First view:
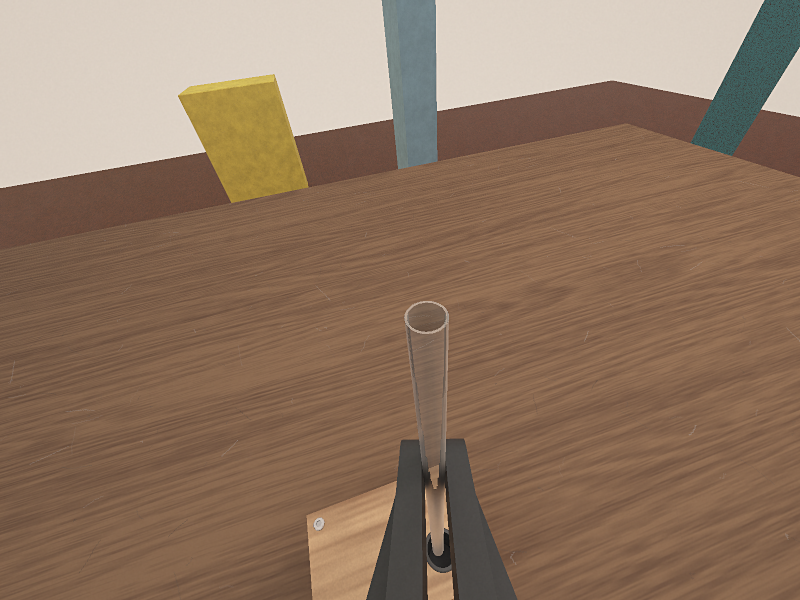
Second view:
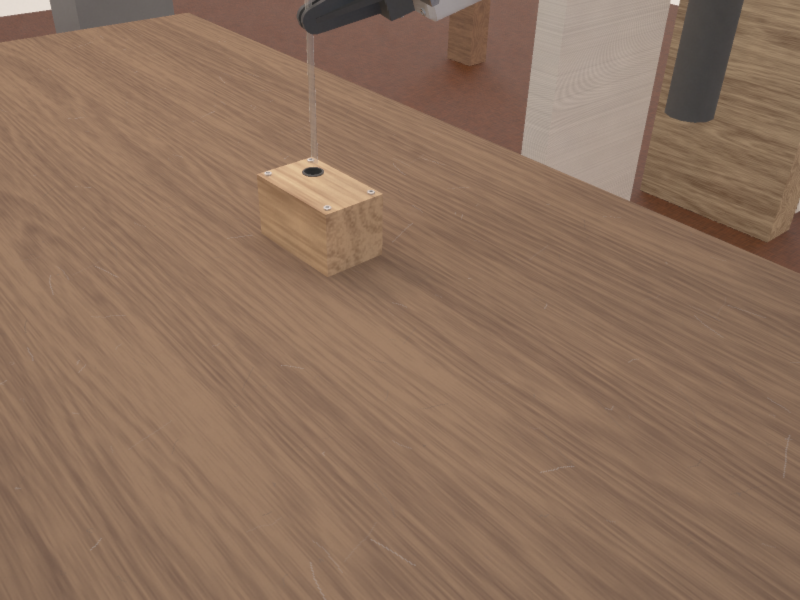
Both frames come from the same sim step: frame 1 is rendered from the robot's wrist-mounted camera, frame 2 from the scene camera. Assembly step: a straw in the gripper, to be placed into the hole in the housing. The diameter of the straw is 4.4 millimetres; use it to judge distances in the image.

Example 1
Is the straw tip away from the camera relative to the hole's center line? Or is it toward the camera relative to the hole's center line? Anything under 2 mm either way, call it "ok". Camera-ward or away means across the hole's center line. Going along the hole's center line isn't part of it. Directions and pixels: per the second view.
ok
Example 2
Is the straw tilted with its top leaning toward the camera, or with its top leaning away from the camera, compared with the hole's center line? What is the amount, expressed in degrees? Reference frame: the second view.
away, 0.1°
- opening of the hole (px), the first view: [441, 549]
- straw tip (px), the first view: [437, 549]
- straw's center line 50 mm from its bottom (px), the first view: [436, 521]
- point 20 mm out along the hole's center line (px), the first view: [441, 540]
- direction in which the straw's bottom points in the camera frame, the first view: [0.08, 0.72, 0.69]
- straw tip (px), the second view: [314, 162]
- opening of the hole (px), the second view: [313, 171]
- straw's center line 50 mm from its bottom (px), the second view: [311, 89]
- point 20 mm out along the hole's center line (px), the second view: [311, 143]
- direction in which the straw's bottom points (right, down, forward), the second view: [-0.02, 0.83, 0.55]
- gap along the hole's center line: 6.8 mm
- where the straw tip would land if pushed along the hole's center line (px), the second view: [315, 171]
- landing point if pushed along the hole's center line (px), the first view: [438, 551]
